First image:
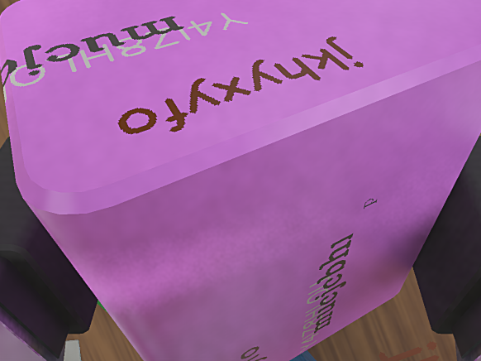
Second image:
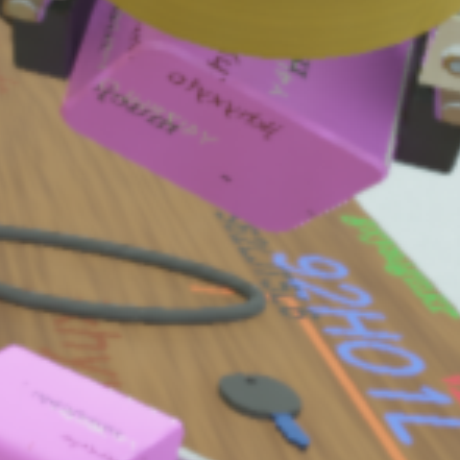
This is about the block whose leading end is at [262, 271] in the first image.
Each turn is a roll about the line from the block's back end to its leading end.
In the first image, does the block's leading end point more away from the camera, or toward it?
Away

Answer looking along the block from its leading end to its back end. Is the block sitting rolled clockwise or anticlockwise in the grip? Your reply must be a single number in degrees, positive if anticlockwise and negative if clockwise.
-29

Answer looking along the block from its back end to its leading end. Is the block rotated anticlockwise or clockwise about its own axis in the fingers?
Anticlockwise

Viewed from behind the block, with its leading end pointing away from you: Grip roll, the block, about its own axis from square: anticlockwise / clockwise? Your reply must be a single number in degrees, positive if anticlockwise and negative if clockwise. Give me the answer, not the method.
29
